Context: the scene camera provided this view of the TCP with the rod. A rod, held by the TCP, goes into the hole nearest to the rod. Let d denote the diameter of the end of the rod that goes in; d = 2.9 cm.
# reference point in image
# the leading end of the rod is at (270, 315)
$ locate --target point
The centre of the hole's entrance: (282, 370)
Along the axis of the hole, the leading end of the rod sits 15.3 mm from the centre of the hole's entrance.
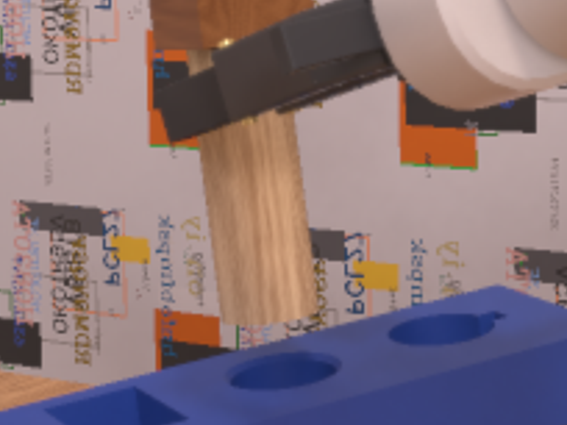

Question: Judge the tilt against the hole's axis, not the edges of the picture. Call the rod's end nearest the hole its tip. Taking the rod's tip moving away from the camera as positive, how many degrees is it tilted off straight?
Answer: -6°

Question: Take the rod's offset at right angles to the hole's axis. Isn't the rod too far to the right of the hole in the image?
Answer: No

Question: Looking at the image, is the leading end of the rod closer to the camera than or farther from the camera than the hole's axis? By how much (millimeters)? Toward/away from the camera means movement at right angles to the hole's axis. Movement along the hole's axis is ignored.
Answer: Hard to tell from this view: somewhere between 3.0 mm closer and 9.0 mm farther. I'd look again from closer, or from another side.
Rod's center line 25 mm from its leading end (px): (259, 231)
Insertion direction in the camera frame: [0.13, 0.98, 0.14]
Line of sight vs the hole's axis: 73 deg
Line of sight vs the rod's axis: 80 deg
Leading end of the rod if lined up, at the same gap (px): (276, 320)
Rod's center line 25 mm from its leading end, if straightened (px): (259, 232)
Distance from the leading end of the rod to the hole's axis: 6.3 mm
